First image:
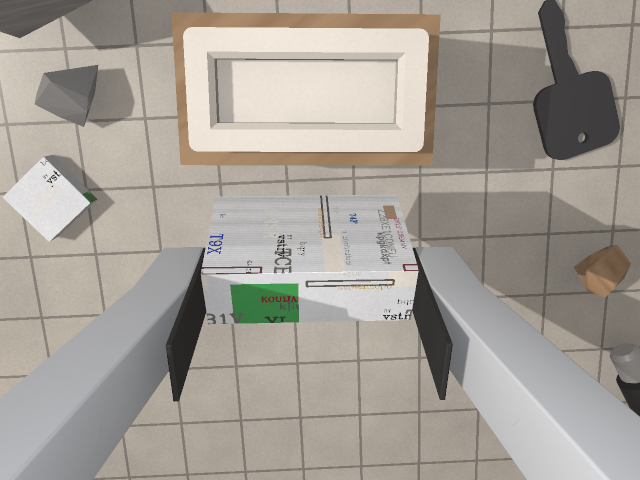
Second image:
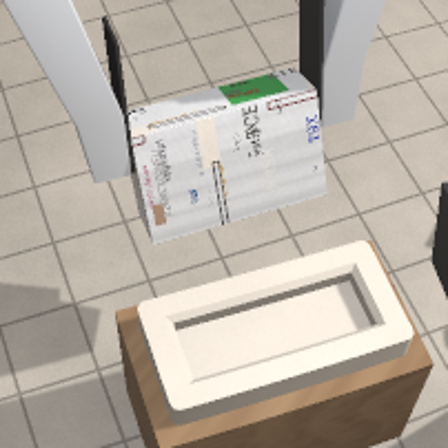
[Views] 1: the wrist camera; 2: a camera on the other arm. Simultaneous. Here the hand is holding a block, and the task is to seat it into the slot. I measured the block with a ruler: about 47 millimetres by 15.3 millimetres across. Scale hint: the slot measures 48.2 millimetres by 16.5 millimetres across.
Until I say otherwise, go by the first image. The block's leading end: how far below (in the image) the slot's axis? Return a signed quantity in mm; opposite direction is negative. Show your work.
Lower end at [306, 219], slot at [306, 91]
Gap along the axis ≈ 6.0 mm
Pushed straight in, it lands at [306, 214]
Its miss has a component of 123.2 px toward the bottom of the picture
Scale that way ≈ 3.72 px/mm
Offset = 123.2 / 3.72 = 33.1 mm
So: 33.1

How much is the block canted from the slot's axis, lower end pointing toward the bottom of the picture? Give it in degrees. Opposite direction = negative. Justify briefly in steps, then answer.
Lower end at [306, 219]
30 mm back along its center line: [310, 296]
If it were straight, that would be at [306, 249]
The difference has a component of 51.1 px toward the bottom of the picture
At about 4.34 px/mm, that's 51.1 / 4.34 = 11.8 mm
Its top leans asin(11.8 / 30) = 23° that way, so its lower end points toward the top of the picture
So: -23

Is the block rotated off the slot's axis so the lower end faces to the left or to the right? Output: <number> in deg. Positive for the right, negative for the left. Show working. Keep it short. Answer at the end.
Lower end at [306, 219]
30 mm back along its center line: [310, 296]
If it were straight, that would be at [306, 249]
The difference has a component of 3.9 px to the right
At about 4.56 px/mm, that's 3.9 / 4.56 = 0.9 mm
Its top leans asin(0.9 / 30) = 2° that way, so its lower end points to the left
So: -2
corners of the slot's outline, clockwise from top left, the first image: [213, 58], [399, 59], [396, 123], [216, 123]
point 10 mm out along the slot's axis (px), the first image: [306, 91]
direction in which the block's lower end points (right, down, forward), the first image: [-0.05, -0.61, 0.79]
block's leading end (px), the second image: [232, 205]
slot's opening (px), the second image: [276, 321]
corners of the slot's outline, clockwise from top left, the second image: [172, 320], [352, 268], [377, 321], [193, 376]
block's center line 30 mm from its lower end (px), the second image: [216, 102]
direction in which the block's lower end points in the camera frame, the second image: [0.14, 0.86, 0.49]
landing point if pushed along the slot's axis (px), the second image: [232, 218]
